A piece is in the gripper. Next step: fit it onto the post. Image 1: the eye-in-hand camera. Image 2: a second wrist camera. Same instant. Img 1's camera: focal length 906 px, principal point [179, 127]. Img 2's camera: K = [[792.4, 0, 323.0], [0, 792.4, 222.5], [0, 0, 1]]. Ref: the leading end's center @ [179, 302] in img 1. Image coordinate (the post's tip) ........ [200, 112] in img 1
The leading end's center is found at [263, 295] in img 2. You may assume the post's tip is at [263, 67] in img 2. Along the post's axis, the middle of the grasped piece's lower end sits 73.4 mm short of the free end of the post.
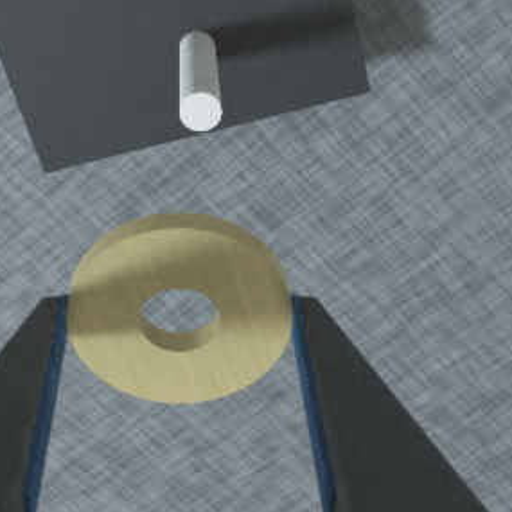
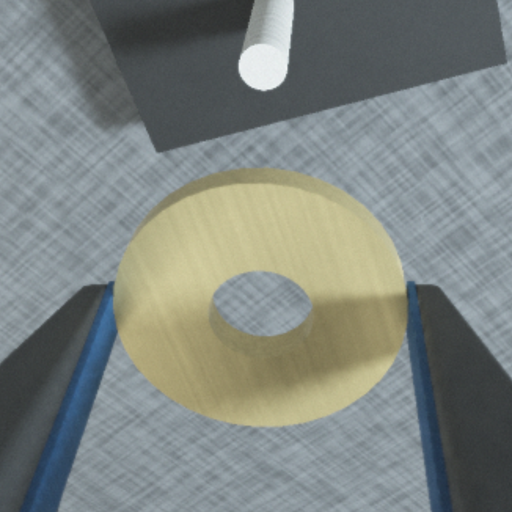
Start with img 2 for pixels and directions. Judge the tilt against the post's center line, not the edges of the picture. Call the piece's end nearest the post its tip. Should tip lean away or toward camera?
toward
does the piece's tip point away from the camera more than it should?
yes
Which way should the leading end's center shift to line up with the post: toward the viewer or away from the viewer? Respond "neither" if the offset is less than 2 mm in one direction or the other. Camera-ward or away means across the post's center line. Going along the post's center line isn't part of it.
neither
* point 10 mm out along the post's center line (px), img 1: [201, 131]
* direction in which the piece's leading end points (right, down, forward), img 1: [0.00, -0.48, 0.88]
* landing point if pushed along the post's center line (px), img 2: [287, 72]
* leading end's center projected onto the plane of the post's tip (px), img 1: [179, 108]
